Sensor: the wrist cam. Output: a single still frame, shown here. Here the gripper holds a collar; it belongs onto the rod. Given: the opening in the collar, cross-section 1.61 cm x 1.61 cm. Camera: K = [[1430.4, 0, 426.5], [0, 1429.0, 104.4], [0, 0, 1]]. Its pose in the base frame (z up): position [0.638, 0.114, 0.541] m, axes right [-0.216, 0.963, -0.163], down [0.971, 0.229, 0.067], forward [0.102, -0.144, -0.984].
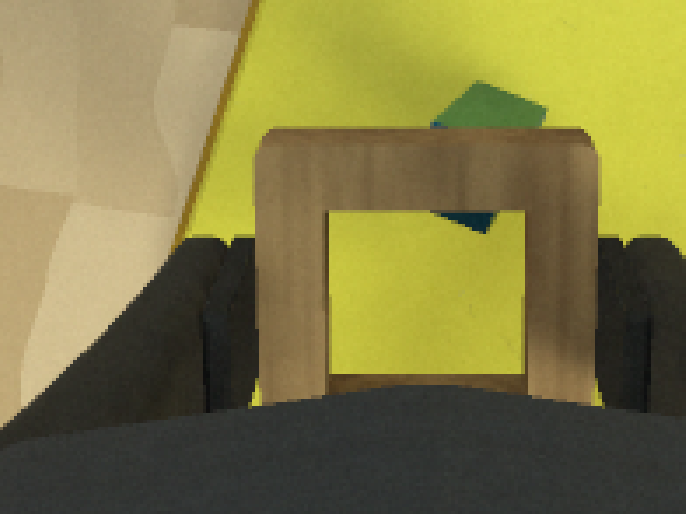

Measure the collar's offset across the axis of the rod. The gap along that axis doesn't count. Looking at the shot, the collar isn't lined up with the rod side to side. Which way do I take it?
Right

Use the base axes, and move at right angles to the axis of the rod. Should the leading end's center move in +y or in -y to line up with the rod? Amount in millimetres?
-y, 0.5 mm

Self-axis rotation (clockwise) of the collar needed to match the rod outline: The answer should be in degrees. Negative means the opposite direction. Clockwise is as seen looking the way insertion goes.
19

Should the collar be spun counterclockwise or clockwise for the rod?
Clockwise

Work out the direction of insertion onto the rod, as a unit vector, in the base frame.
[-0.10, 0.01, -0.99]

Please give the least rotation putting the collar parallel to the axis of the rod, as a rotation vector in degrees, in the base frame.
[12, -1, -1]

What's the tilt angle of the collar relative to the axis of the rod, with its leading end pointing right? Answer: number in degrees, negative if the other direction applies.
-11

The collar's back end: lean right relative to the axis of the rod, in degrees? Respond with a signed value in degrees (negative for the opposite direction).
11

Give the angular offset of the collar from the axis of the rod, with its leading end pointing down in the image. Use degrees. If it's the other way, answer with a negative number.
-3

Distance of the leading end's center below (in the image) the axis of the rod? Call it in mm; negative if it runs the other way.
6.7

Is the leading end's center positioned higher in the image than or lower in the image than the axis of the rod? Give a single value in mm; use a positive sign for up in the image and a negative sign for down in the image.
-6.7

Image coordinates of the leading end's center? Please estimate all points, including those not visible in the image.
(426, 282)

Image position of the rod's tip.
(459, 178)

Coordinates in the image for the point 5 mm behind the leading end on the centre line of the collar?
(426, 304)

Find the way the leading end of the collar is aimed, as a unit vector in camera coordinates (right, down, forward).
[0.00, -0.23, 0.97]

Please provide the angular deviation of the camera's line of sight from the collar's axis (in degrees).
20 deg

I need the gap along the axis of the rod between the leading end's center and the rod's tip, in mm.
10.1 mm

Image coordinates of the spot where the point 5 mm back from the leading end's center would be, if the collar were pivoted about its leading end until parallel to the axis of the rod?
(414, 300)

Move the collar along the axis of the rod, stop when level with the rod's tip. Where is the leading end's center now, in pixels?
(449, 250)
